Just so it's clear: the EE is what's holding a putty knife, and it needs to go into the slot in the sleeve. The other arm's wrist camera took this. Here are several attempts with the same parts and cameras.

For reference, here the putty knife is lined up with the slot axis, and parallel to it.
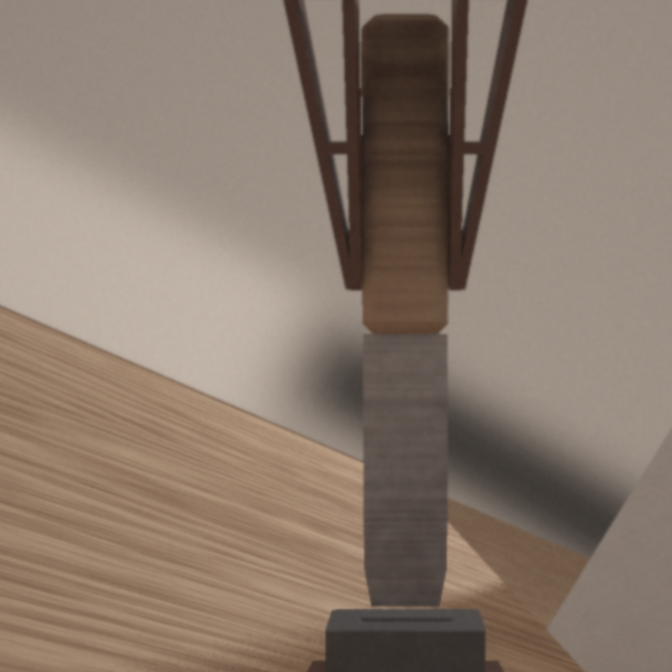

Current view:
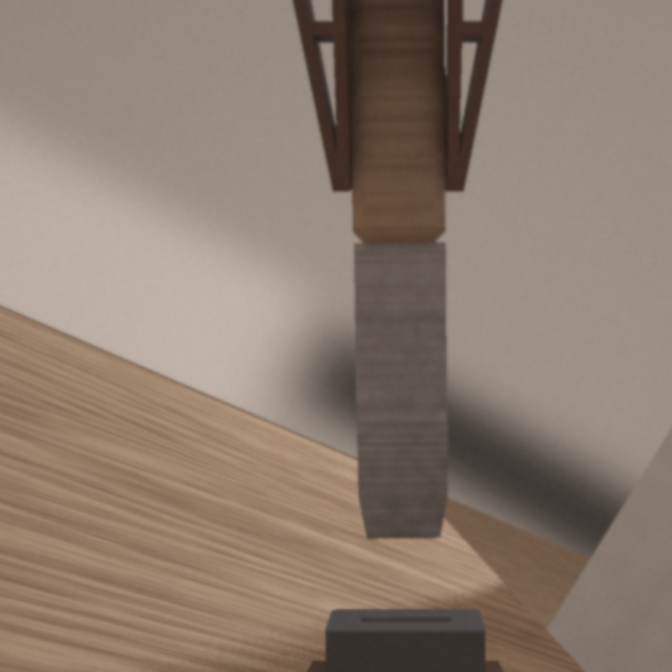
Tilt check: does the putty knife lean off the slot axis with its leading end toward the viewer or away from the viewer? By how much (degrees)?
1.3 degrees away

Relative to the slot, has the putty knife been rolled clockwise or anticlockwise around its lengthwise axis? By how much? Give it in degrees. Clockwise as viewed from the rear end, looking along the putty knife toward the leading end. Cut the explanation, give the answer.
0.0 degrees

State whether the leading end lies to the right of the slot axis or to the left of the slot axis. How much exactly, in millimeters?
0 mm
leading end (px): (403, 538)
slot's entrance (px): (405, 619)

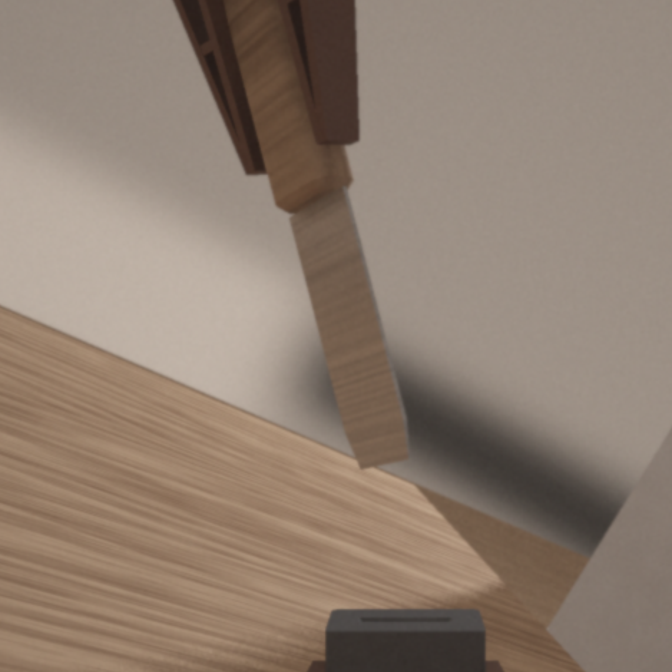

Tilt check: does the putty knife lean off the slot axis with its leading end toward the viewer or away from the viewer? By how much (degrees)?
2.9 degrees toward

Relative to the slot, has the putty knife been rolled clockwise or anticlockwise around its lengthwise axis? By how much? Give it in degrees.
41.5 degrees clockwise

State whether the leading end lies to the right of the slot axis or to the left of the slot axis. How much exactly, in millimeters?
4 mm left
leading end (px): (384, 464)
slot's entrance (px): (405, 619)
